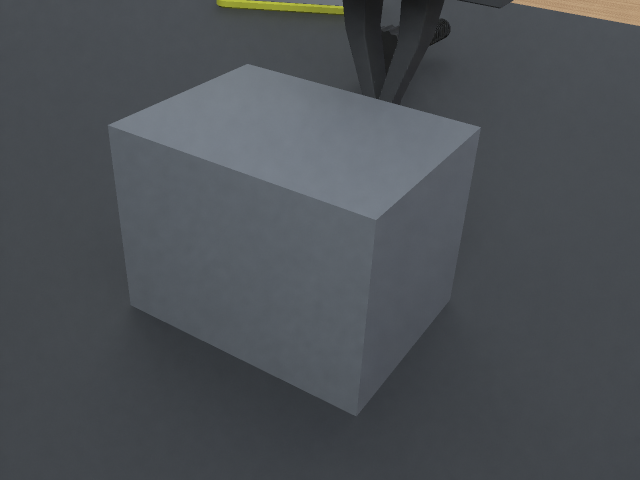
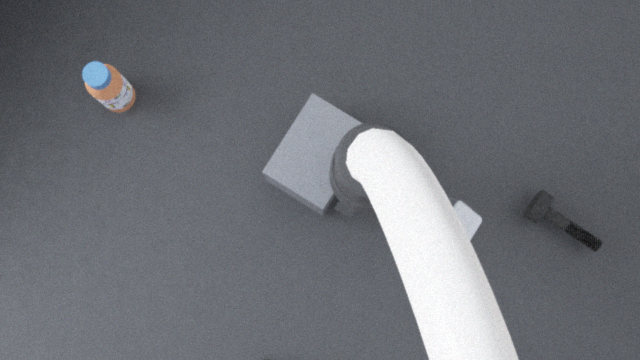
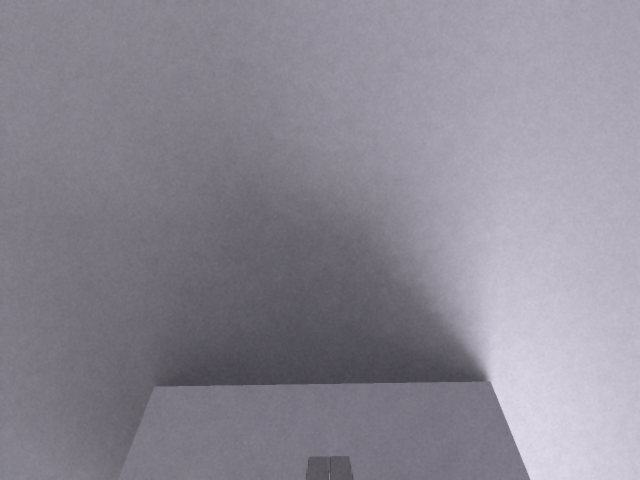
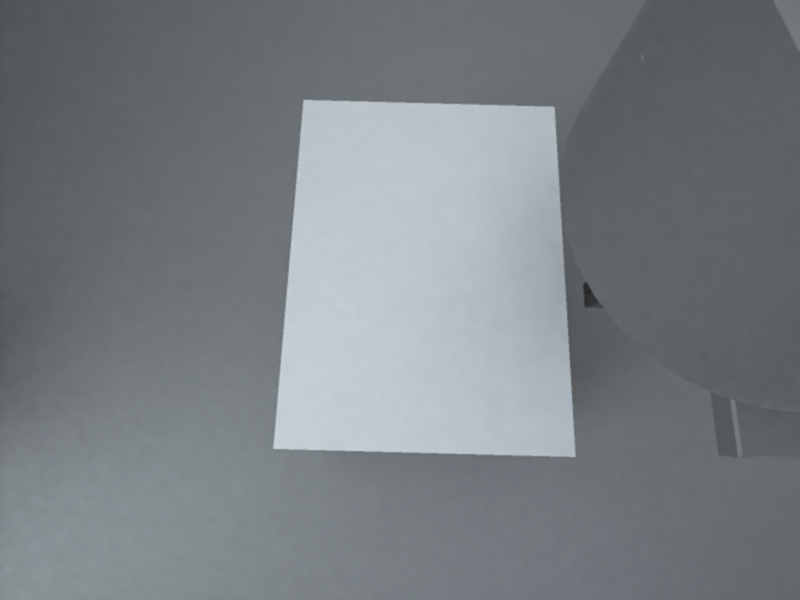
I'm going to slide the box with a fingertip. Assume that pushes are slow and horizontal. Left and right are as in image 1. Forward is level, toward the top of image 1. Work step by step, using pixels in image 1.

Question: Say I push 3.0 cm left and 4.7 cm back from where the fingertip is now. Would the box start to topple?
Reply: Center of mass: (296, 221)
Path: (379, 137) to (308, 188)
The push is 5.2 cm up, and the edge of the base is 4.0 cm past the center of mass.
Tipping takes table friction over about 0.8, and most tables have less.
Answer: No.
